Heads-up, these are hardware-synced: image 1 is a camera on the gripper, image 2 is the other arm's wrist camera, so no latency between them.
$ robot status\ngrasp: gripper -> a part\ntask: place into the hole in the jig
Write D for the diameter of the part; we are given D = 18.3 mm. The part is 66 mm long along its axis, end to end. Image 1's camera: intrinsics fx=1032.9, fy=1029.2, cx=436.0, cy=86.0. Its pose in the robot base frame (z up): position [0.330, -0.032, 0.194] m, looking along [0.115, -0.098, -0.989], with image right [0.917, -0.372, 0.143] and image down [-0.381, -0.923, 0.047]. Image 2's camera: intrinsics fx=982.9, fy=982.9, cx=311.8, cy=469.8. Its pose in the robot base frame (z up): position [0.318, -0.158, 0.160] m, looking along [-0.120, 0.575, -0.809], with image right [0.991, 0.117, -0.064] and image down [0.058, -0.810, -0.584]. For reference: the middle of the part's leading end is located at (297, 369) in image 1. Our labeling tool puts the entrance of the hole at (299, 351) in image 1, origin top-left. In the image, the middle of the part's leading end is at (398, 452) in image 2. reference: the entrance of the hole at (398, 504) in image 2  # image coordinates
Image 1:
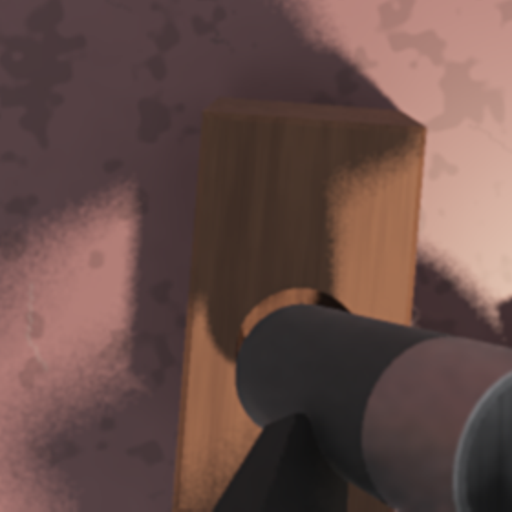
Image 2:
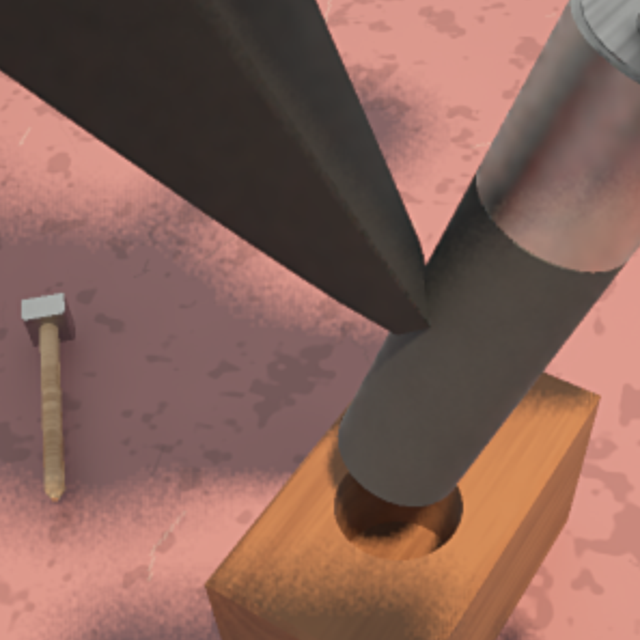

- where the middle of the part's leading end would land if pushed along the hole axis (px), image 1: (297, 345)
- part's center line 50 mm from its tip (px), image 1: (467, 437)
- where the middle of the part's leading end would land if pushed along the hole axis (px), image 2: (398, 498)
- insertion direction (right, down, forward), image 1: [-0.14, -0.05, 0.99]

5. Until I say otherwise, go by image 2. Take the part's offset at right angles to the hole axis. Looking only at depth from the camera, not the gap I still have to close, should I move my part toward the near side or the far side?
Toward the near side.

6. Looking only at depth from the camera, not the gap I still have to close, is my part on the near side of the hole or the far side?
It's on the far side.

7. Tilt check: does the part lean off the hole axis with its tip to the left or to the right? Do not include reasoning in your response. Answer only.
left

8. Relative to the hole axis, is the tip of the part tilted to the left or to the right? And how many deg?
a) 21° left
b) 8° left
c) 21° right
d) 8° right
a
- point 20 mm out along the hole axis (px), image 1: (301, 396)
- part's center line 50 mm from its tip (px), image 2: (580, 171)

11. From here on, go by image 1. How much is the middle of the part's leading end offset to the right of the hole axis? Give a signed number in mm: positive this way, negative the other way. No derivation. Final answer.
-0.4
